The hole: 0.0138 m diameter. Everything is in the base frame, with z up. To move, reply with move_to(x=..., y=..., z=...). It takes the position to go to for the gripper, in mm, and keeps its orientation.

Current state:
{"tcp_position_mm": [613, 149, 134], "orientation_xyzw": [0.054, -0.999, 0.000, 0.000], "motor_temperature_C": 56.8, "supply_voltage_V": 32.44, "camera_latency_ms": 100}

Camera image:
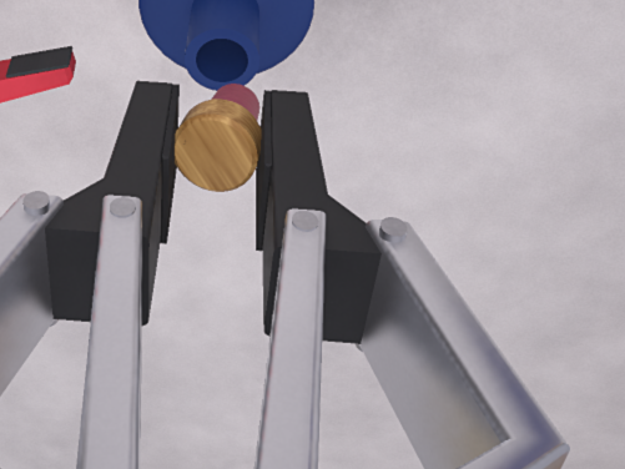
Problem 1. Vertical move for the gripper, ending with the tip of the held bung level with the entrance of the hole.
move_to(x=613, y=149, z=114)
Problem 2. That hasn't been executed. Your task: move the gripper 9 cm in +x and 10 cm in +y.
move_to(x=703, y=249, z=134)
